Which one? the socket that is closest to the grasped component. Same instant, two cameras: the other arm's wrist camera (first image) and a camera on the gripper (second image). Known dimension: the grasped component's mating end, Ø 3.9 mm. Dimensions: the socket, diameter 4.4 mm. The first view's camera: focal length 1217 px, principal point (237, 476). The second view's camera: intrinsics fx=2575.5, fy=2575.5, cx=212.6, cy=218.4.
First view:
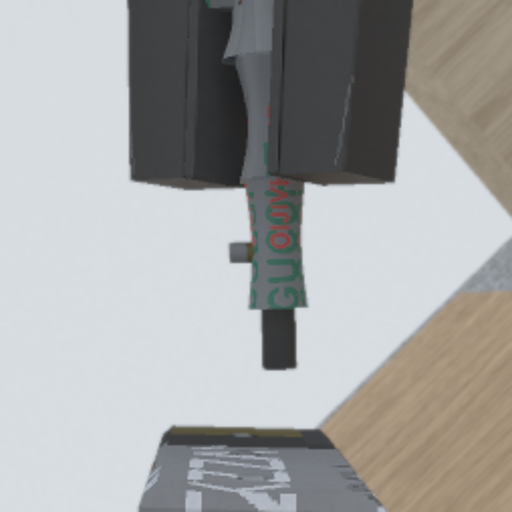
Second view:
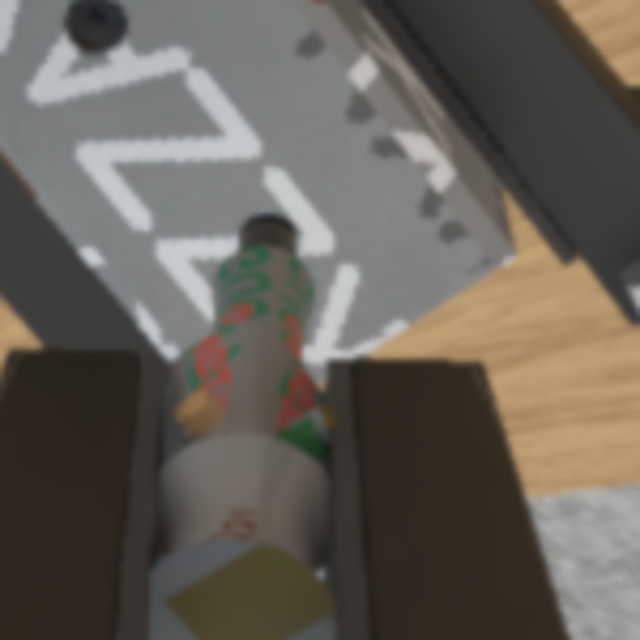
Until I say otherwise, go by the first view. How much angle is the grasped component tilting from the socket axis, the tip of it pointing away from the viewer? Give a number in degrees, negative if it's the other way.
1
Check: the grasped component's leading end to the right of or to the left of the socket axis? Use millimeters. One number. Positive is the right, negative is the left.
2.7
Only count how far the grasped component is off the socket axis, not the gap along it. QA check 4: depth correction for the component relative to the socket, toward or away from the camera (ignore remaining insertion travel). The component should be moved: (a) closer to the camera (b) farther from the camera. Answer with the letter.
a
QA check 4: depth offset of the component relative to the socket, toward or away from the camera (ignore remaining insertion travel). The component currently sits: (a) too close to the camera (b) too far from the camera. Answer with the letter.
b
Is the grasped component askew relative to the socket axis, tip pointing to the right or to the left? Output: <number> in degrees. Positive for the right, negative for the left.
3
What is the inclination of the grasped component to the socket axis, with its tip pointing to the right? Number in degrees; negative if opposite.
3
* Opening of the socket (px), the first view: (252, 477)
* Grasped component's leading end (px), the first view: (279, 368)
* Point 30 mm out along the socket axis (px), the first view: (260, 199)
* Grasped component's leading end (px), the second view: (267, 245)
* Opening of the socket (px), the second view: (268, 242)
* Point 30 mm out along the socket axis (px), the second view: (270, 444)
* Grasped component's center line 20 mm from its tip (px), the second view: (254, 396)
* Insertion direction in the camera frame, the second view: [0.02, -0.40, 0.92]
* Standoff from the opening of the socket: 11.8 mm
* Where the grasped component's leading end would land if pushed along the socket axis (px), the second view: (266, 176)
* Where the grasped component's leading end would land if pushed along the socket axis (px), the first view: (276, 472)
